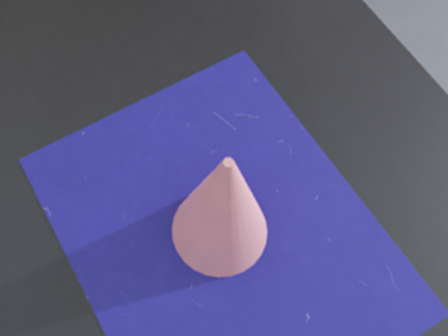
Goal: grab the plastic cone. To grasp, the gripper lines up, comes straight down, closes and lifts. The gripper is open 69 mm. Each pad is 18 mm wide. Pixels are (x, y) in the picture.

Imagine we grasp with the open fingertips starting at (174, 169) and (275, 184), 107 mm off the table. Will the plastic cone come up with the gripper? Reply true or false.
true
